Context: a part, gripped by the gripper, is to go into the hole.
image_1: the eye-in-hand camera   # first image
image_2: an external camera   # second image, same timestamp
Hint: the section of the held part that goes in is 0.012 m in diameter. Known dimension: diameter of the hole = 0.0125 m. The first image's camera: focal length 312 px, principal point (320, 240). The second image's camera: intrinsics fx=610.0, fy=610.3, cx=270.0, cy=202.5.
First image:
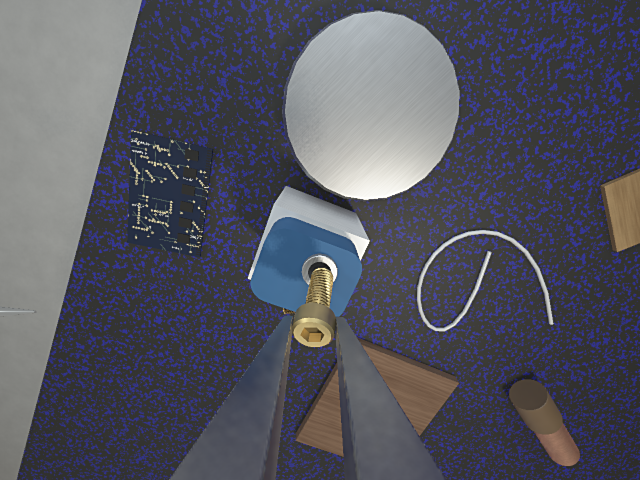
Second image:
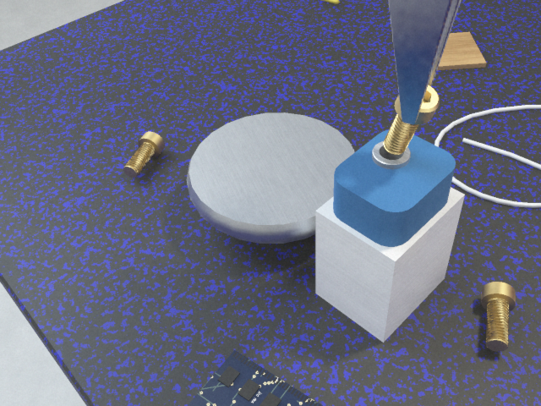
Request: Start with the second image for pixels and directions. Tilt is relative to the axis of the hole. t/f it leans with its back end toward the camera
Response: true

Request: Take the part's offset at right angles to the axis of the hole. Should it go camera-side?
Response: Yes.

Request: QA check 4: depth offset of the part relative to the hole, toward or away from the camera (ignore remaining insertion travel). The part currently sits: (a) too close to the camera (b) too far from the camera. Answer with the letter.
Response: b

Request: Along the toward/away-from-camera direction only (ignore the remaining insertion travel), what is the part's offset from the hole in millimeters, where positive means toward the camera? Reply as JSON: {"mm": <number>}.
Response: {"mm": -1.4}

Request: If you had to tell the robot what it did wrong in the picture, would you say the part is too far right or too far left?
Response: I'd say it's too far right.

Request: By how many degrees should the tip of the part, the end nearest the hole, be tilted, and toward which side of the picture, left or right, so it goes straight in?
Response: 14.0° to the right
